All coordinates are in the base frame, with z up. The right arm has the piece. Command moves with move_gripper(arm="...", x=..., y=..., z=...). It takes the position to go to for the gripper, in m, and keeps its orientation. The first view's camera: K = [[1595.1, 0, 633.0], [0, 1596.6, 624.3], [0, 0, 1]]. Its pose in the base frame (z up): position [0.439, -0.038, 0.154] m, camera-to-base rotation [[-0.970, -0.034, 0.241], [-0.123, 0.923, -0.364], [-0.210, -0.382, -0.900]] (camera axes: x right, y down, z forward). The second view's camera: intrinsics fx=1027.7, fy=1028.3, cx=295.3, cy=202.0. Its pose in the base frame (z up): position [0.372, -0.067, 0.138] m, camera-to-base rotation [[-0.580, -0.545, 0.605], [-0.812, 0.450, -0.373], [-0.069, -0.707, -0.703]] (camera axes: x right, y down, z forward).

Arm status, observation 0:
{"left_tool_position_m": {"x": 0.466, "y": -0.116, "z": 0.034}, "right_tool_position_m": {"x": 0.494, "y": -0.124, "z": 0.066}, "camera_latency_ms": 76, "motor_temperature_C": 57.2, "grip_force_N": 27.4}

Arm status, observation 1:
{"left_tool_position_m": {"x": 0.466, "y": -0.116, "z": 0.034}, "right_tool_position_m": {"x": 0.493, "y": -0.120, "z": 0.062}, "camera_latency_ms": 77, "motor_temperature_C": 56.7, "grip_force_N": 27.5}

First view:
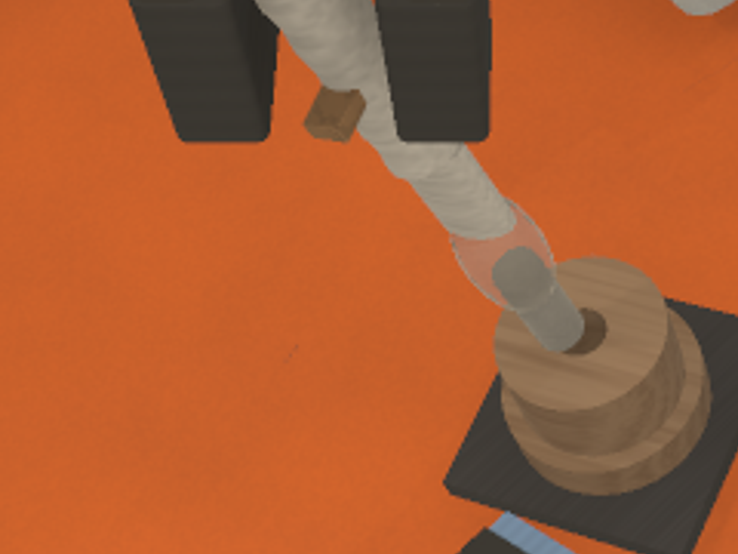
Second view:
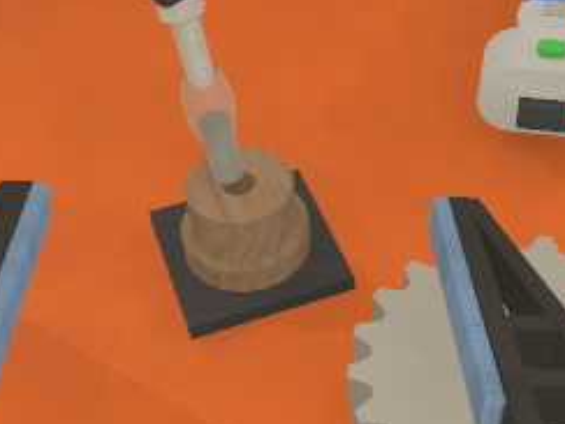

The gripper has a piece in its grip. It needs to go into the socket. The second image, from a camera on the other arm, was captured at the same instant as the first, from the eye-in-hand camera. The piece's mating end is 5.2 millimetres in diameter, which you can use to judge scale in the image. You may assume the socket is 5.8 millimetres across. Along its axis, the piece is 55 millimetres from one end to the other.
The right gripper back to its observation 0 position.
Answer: move_gripper(arm="right", x=0.494, y=-0.124, z=0.066)
